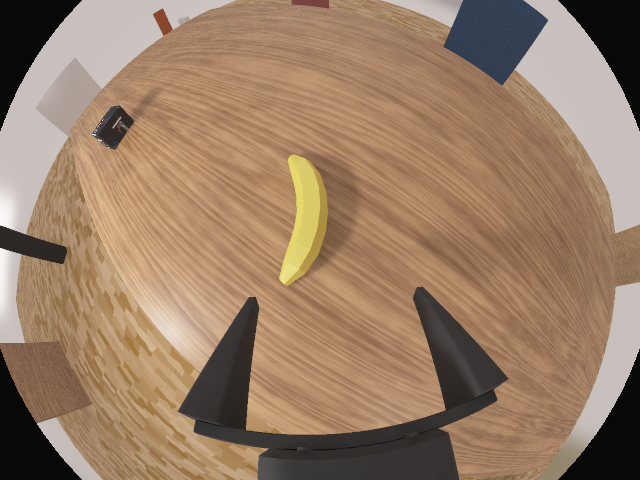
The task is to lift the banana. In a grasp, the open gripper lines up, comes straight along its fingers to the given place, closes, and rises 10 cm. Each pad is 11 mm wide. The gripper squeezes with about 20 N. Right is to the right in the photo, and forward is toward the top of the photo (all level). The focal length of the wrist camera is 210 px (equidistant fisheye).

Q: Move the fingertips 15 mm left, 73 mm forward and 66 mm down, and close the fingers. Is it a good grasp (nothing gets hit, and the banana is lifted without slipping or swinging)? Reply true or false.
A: true

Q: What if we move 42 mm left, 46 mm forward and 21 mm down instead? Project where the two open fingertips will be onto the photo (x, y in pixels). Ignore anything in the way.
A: [215, 232] and [339, 225]

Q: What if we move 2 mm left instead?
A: [253, 302] and [410, 293]

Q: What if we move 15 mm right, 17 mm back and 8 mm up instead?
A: [280, 337] and [442, 320]

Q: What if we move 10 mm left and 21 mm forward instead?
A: [242, 263] and [397, 256]
